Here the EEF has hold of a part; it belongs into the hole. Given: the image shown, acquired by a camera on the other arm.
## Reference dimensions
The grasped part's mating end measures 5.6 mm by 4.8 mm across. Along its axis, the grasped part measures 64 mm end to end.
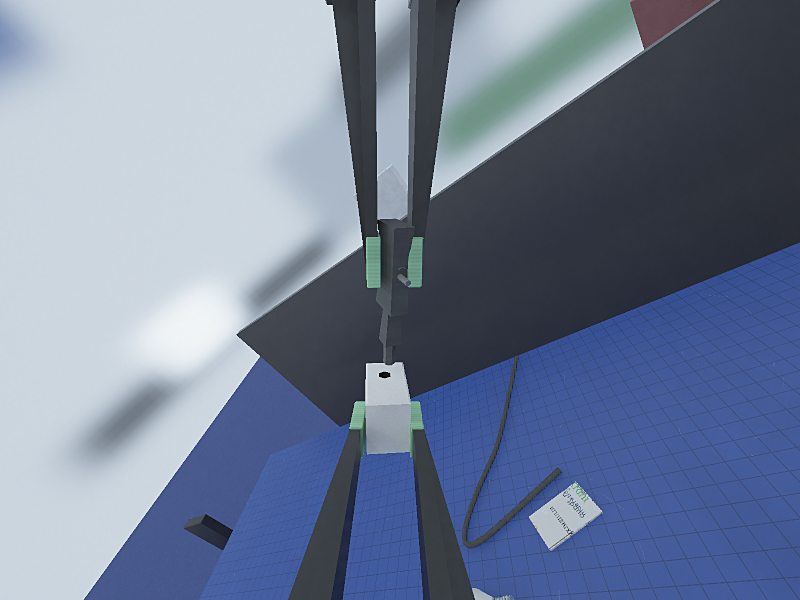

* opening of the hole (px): (384, 374)
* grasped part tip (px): (389, 362)
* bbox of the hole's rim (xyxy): [378, 371, 390, 378]
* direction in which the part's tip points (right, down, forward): [-0.04, 0.90, 0.43]
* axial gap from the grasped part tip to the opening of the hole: 8 mm
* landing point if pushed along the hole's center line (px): (389, 376)
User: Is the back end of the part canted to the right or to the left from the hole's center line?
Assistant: right
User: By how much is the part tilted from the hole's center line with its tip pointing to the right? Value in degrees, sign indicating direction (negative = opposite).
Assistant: -2
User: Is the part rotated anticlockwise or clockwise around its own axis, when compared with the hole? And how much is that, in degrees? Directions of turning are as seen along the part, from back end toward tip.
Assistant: Can't tell exactly from this view: probably between 4° clockwise and 32° anticlockwise. A closer look or another angle would help.
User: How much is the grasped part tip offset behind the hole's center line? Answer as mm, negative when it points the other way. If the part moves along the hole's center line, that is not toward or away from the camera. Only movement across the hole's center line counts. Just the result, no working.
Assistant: -2
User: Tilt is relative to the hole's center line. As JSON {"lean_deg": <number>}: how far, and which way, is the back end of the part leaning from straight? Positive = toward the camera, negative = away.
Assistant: {"lean_deg": 6}
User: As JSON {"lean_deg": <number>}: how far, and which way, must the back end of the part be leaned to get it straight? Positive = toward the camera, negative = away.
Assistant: {"lean_deg": -6}
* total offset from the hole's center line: 3 mm
